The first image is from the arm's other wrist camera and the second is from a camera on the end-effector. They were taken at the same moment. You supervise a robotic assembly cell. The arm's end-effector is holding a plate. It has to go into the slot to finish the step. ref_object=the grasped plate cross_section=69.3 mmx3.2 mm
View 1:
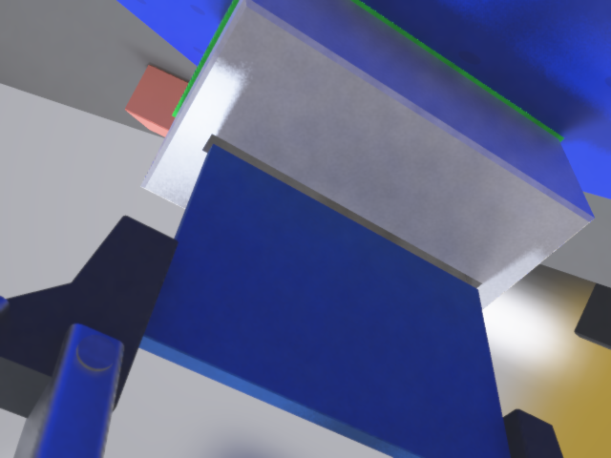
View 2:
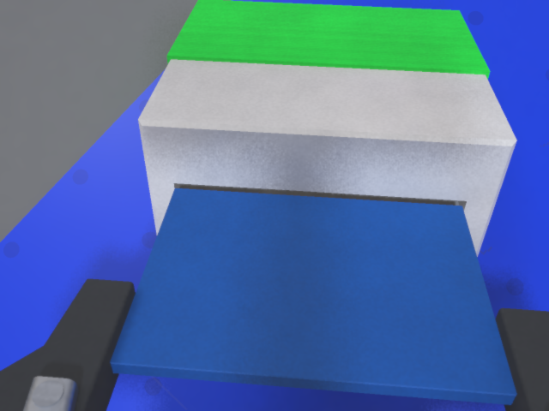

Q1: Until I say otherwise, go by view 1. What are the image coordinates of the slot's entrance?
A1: (350, 221)
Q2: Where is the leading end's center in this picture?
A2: (351, 225)
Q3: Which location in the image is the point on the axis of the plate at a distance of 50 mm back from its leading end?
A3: (343, 425)
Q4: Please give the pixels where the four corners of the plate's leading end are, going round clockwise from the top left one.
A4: (213, 143), (478, 288), (469, 296), (206, 154)
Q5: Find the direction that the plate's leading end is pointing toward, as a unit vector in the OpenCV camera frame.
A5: [0.08, -0.62, 0.78]
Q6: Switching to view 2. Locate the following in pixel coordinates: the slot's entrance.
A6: (317, 199)
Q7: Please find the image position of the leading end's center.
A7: (316, 201)
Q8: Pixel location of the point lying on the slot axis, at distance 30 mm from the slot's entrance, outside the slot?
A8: (314, 291)
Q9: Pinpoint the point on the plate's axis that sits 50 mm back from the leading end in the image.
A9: (309, 380)
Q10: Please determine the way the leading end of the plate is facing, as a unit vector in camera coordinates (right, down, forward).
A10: [0.08, -0.62, 0.78]
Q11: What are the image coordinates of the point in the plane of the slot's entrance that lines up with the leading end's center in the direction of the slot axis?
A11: (316, 198)
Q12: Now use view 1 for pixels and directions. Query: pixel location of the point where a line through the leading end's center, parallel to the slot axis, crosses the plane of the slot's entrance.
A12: (351, 222)
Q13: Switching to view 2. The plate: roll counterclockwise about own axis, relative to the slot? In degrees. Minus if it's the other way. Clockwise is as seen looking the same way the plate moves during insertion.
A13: 0
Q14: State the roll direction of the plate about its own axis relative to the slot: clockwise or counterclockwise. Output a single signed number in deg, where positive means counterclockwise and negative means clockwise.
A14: 0
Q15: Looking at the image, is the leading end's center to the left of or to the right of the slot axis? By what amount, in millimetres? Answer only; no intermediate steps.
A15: 0 mm
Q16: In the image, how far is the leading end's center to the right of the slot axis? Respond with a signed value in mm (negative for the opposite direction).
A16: 0
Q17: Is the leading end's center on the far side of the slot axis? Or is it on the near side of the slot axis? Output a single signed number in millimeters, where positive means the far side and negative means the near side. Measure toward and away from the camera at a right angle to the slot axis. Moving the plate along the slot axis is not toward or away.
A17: 0
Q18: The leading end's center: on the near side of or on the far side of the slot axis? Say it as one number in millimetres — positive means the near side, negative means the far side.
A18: 0
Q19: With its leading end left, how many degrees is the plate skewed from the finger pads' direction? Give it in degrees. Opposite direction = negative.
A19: 0
